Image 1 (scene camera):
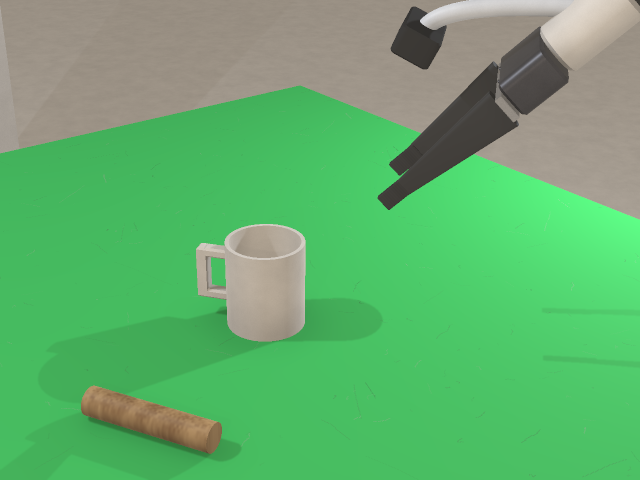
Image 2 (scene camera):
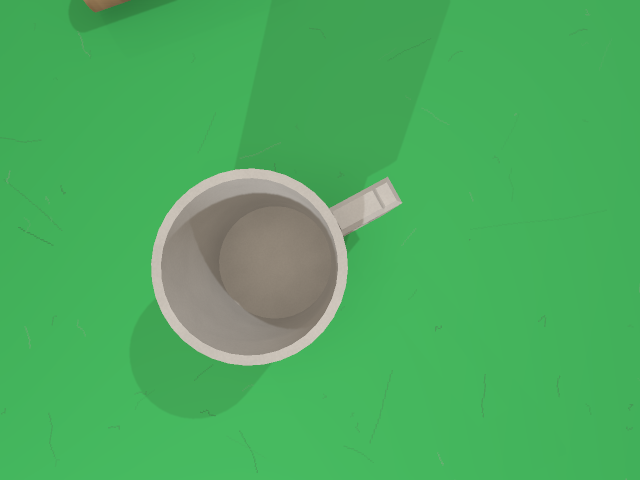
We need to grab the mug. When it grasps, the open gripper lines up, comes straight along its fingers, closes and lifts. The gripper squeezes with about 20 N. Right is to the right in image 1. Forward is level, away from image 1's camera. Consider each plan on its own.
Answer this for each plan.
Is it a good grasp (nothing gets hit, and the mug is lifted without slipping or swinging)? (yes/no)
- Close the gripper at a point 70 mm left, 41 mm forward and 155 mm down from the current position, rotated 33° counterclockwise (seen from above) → no
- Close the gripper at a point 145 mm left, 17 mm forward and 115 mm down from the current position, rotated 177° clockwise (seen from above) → yes
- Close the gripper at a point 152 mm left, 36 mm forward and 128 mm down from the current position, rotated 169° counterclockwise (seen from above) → yes
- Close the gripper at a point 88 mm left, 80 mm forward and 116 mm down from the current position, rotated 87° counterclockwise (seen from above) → no
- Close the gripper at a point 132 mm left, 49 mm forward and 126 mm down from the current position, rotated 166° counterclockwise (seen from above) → yes
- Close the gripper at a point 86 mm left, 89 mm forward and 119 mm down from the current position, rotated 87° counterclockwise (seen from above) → no
